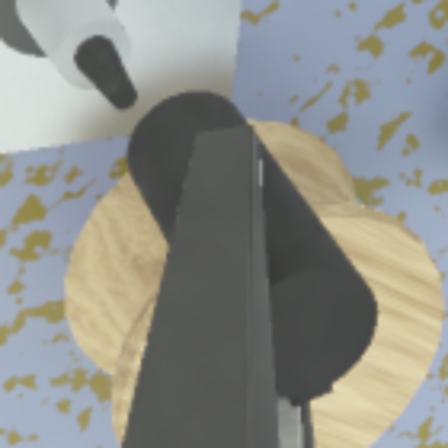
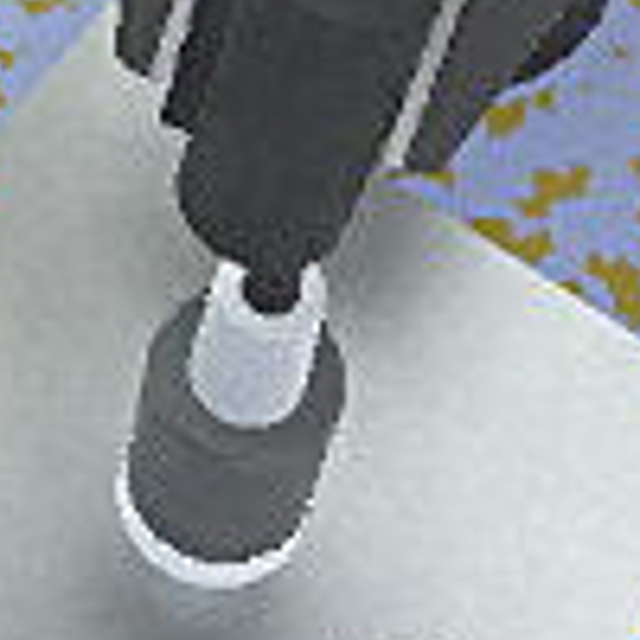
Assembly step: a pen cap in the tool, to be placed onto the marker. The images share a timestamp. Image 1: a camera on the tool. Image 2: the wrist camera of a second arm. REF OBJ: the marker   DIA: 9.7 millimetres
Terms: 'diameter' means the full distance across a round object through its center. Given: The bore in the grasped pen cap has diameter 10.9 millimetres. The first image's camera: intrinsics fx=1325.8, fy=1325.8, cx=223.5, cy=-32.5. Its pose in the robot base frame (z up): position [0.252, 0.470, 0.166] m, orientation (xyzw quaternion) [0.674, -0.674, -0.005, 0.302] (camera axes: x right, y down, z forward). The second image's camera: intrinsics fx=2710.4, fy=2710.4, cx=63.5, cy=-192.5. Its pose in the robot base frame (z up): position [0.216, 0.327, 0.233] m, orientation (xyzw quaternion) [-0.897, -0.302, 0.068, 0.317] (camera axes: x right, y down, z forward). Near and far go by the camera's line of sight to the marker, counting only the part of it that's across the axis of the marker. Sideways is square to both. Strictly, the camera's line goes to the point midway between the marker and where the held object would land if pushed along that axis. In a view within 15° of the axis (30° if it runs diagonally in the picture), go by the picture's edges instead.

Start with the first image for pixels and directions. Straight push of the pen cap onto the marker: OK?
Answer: Not yet. Tilt the pen cap's tail end 4° to the far side, pivoting on its leading end. Shift the pen cap 2.4 mm left and 3.0 mm to the near side. Then slide it straight on.
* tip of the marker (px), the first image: [124, 98]
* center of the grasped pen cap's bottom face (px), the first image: [186, 145]
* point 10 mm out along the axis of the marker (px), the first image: [159, 148]
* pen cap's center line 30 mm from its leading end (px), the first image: [303, 329]
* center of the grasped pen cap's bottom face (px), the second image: [262, 196]
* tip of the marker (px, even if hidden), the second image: [287, 228]
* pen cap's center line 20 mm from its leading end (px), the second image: [321, 40]
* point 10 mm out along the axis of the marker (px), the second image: [306, 161]
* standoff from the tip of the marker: 8.6 mm
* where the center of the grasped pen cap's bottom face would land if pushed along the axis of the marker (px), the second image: [248, 253]
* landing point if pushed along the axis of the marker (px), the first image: [156, 103]

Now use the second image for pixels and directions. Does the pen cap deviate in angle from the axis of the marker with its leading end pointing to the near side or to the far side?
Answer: near side

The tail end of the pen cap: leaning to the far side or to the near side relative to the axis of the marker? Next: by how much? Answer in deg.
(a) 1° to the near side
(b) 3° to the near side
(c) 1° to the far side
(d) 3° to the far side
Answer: d
